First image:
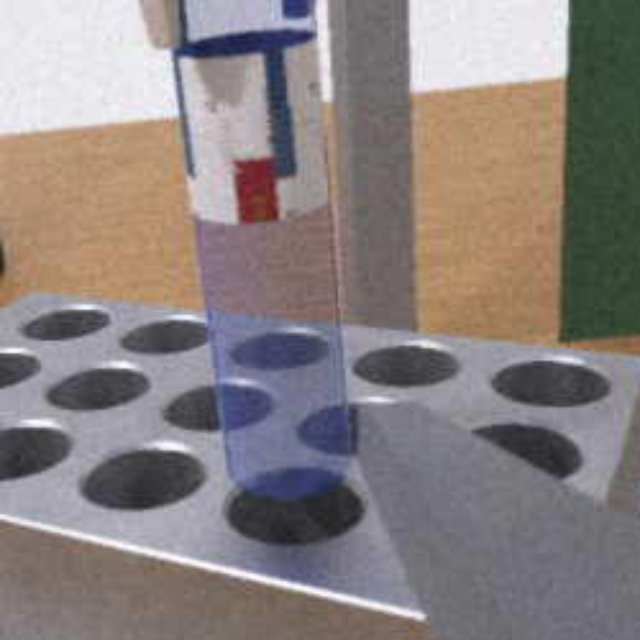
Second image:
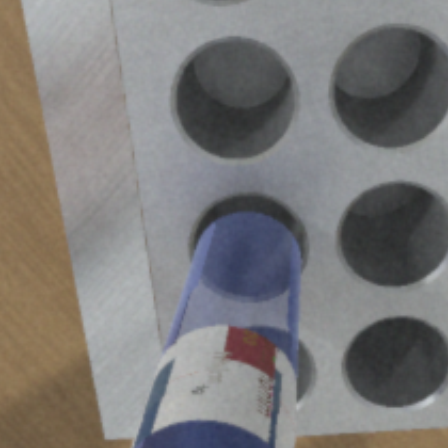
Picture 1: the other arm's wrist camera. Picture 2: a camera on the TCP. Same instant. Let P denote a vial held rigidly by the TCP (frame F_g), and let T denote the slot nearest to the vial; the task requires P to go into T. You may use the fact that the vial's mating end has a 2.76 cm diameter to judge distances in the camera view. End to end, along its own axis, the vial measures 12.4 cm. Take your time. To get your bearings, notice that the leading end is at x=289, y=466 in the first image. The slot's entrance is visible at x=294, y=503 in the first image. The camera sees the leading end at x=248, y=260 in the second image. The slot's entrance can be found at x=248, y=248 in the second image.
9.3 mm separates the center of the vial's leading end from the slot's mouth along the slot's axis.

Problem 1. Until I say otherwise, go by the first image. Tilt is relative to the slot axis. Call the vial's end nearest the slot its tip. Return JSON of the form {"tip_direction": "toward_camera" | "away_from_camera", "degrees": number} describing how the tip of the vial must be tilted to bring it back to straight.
{"tip_direction": "toward_camera", "degrees": 2}
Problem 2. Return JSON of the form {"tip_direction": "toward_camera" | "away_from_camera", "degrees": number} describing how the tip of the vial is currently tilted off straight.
{"tip_direction": "away_from_camera", "degrees": 2}
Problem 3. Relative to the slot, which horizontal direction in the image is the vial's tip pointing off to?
Right
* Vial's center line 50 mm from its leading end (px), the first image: x=266, y=255
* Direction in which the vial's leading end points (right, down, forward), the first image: [0.12, 0.91, 0.39]
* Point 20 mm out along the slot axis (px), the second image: x=246, y=280
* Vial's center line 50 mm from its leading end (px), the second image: x=231, y=357
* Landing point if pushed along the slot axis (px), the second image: x=249, y=246
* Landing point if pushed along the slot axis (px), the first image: x=292, y=502
